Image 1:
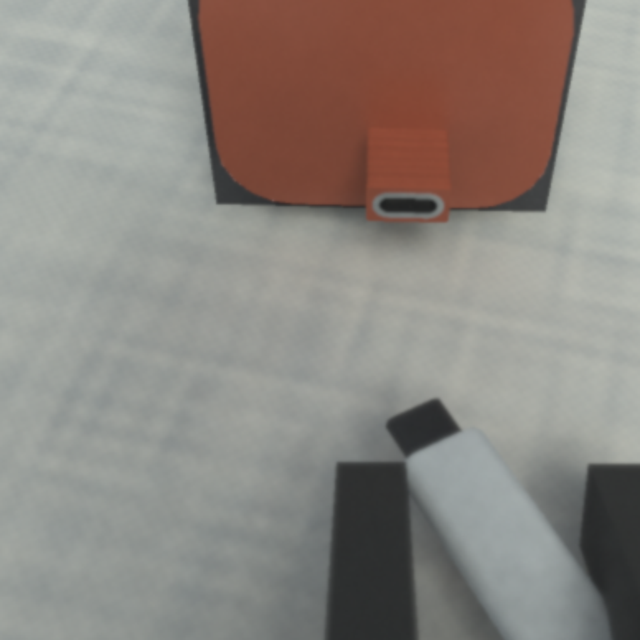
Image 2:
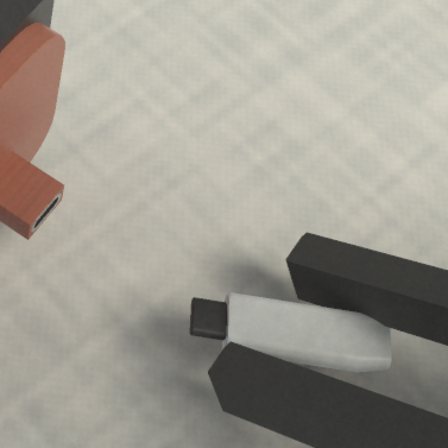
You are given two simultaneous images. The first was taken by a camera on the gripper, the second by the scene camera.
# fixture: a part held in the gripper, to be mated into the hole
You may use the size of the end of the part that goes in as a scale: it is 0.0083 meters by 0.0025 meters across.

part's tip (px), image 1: (412, 412)
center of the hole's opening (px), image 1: (408, 205)
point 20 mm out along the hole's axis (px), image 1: (410, 304)
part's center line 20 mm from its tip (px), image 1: (494, 531)
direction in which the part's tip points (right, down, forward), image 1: [-0.52, -0.71, 0.47]
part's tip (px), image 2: (191, 315)
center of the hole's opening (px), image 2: (46, 212)
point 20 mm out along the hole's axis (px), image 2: (125, 265)
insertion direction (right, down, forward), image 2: [-0.80, -0.52, 0.31]
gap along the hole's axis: 36 mm
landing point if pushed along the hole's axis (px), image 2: (45, 218)
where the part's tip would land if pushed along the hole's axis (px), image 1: (407, 219)
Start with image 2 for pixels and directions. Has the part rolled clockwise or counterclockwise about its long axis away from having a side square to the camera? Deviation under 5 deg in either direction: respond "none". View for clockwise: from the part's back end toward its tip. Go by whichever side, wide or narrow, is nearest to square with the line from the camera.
clockwise
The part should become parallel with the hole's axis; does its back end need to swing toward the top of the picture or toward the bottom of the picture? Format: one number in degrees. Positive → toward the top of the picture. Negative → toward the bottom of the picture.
-25
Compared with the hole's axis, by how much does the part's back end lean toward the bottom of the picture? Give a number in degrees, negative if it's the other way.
-25
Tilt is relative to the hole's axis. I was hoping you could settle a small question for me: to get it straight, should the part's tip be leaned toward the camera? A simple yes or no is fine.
No
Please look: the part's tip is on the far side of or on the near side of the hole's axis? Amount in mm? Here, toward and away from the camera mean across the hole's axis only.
3 mm to the far side
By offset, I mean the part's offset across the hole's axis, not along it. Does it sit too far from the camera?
Yes.
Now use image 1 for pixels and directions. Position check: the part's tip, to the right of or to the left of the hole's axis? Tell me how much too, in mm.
0 mm
